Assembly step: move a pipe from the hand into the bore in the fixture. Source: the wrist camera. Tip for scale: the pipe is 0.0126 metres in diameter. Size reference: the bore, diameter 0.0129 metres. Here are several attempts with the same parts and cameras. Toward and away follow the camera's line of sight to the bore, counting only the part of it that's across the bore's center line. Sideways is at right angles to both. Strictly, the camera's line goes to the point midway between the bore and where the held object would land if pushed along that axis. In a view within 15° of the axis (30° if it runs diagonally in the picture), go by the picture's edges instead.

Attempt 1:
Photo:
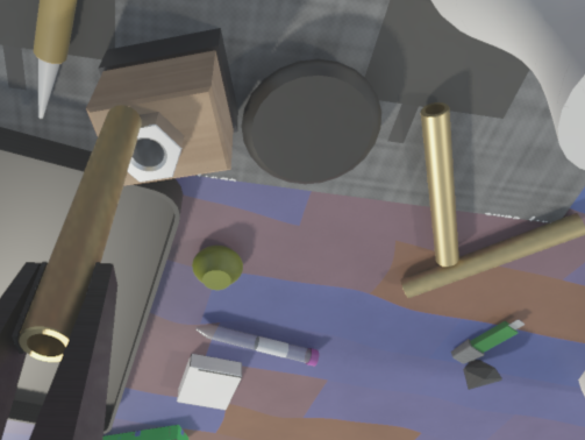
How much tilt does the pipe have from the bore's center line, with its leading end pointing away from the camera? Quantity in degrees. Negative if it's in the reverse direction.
0
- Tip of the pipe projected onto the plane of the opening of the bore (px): (124, 119)

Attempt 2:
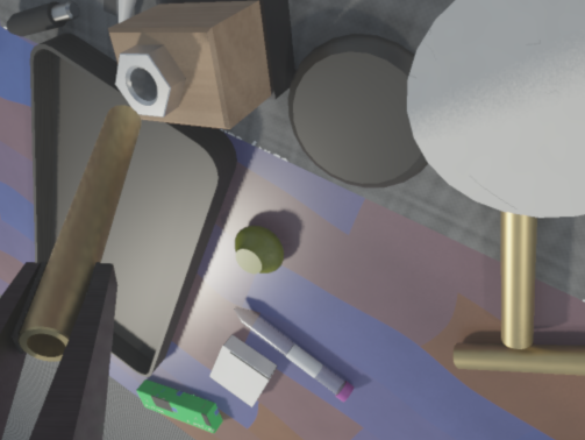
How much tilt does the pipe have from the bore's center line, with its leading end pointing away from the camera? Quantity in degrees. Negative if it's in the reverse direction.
25
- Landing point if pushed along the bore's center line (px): (148, 105)

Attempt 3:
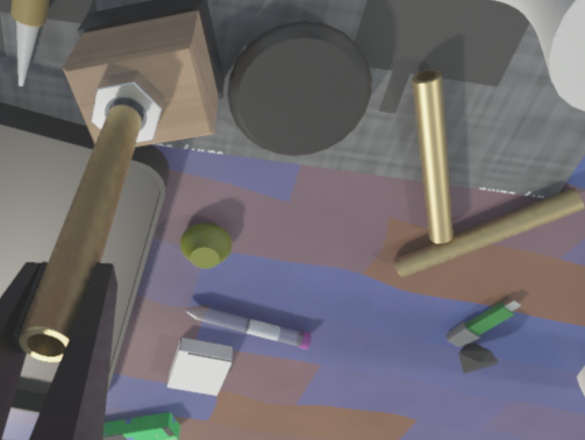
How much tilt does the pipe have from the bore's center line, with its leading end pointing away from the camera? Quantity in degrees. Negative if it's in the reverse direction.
0
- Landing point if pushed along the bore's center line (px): (125, 115)

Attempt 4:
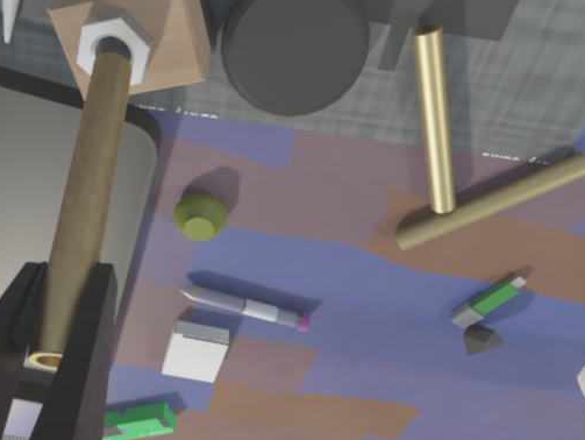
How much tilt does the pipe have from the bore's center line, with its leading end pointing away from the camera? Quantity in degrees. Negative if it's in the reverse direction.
-16
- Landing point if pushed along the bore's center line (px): (120, 52)

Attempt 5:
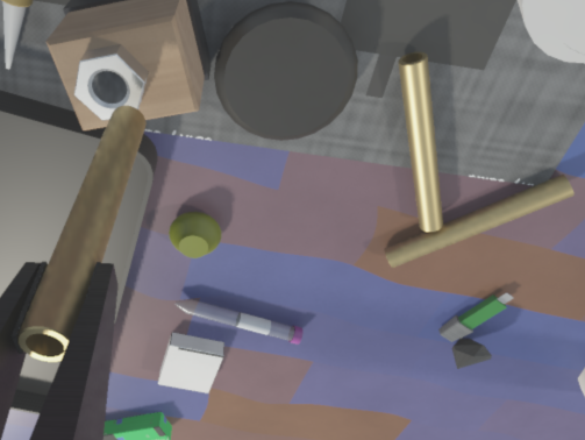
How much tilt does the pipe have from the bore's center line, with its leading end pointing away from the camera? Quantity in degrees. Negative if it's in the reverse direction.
-2
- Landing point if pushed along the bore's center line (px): (132, 109)

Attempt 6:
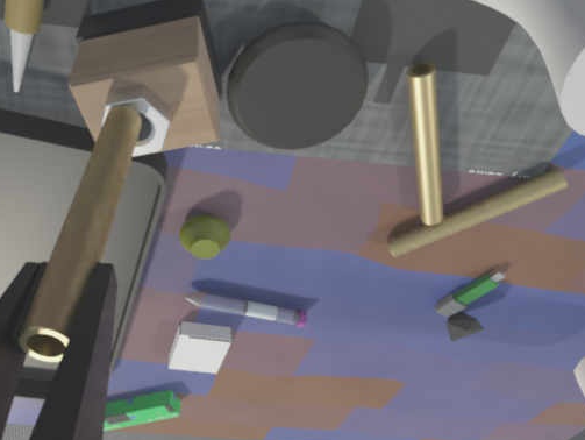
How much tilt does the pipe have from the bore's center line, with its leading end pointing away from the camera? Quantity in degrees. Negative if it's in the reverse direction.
3
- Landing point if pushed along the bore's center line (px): (124, 119)

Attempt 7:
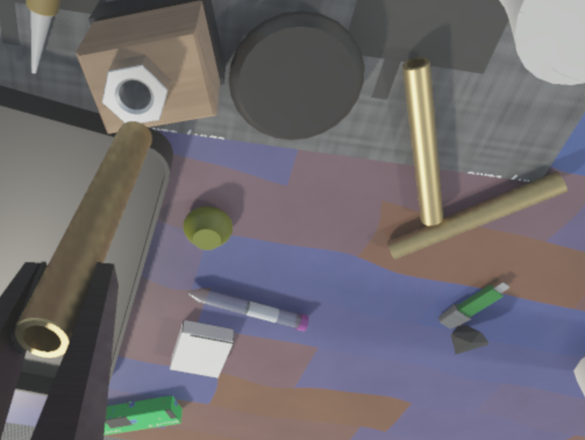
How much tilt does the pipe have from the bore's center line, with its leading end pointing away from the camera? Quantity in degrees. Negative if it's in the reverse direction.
3
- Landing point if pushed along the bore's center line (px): (144, 107)

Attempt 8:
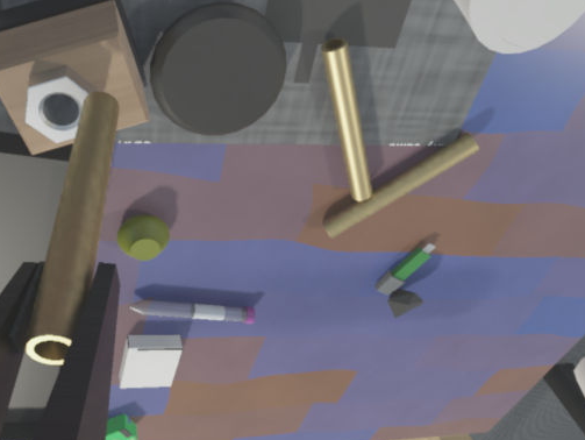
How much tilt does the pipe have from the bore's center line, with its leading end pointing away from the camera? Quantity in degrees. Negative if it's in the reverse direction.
-5
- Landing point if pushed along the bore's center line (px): (100, 100)
